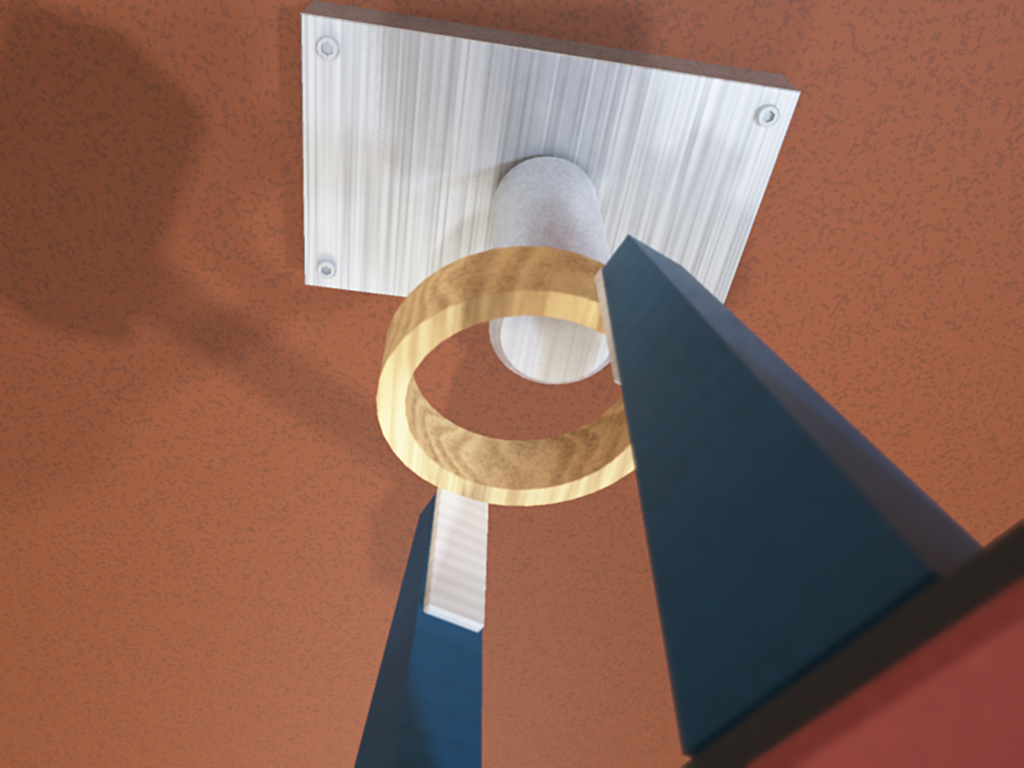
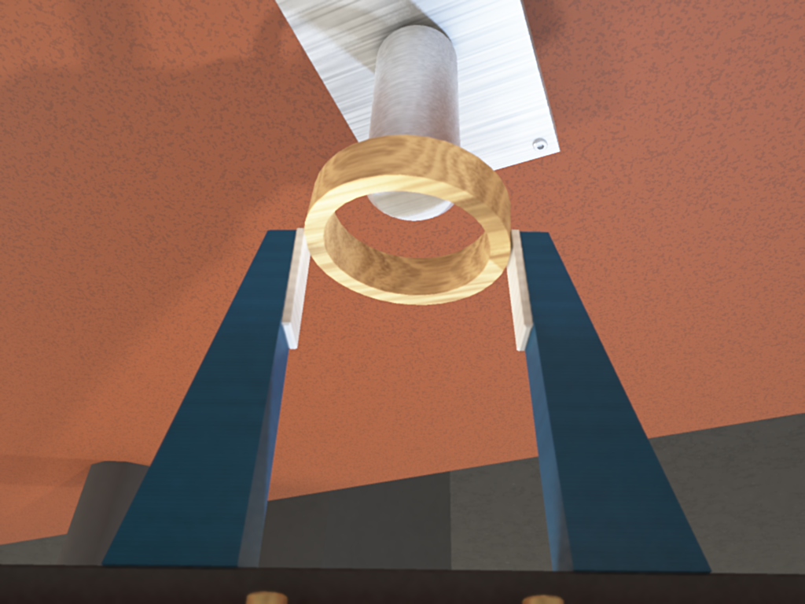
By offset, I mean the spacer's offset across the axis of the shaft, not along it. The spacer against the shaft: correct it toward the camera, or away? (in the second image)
away

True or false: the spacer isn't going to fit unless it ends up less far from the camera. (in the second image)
False

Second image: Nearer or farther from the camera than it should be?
nearer

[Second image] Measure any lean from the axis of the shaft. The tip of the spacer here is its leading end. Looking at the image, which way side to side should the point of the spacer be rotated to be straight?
Left

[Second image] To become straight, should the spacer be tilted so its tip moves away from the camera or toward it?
It should be tilted so its tip moves away from the camera.

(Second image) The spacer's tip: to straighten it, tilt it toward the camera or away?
Away, by 4°.
